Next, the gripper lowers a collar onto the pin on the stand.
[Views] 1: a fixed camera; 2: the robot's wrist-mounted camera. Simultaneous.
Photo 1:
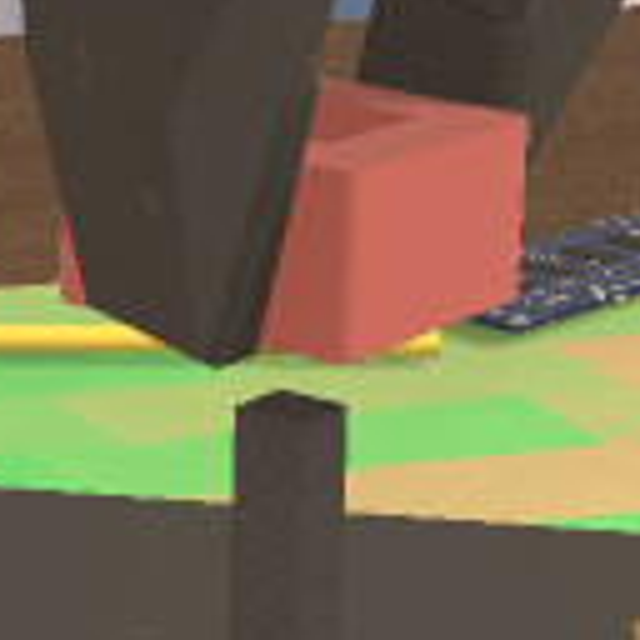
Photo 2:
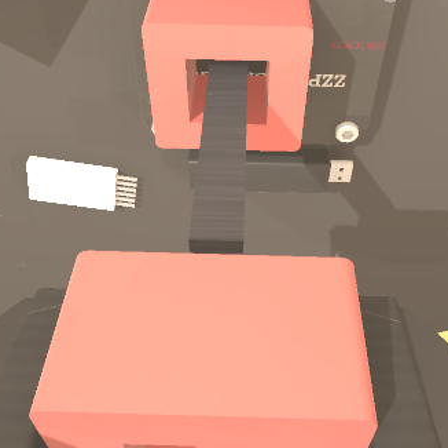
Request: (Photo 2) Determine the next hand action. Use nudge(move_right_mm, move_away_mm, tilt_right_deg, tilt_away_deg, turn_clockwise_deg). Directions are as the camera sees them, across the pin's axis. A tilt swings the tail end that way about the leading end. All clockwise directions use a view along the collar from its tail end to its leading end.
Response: nudge(-0.8, 0.2, 0, 0, 0)
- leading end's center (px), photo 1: (292, 299)
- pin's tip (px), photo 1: (291, 405)
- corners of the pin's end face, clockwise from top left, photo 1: (234, 406), (279, 388), (348, 404), (304, 422)
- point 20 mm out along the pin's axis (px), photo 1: (298, 203)
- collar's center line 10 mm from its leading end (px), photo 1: (296, 197)
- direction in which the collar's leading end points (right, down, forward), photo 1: [-0.07, 0.89, 0.44]
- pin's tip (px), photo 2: (216, 256)
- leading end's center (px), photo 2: (217, 323)
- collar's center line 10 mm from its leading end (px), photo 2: (212, 399)
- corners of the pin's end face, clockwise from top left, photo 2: (188, 240), (243, 241), (242, 272), (191, 271)
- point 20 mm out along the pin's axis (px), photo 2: (207, 393)
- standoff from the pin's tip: 10.8 mm
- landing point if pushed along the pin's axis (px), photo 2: (221, 256)
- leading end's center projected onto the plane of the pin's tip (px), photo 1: (288, 407)
